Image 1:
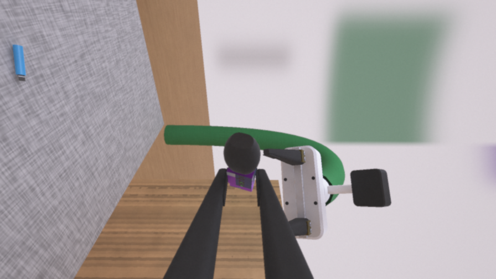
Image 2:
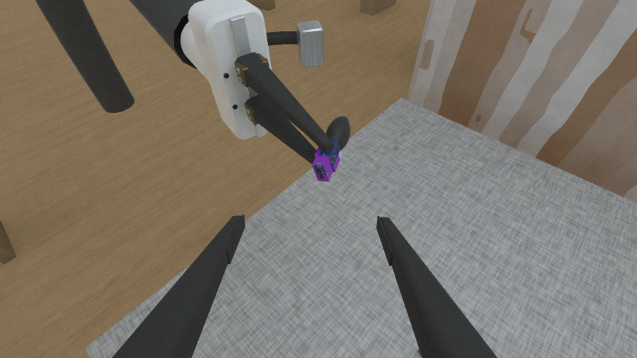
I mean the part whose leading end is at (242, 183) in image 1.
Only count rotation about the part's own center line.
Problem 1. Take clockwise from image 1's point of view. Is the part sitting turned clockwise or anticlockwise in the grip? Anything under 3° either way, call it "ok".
Clockwise
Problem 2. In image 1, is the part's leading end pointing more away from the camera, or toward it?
Away
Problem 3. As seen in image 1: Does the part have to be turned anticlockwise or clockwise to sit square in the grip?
Anticlockwise
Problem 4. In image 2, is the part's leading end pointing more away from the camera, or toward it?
Toward
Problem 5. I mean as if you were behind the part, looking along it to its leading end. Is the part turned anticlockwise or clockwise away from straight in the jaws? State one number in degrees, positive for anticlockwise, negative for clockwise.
-16
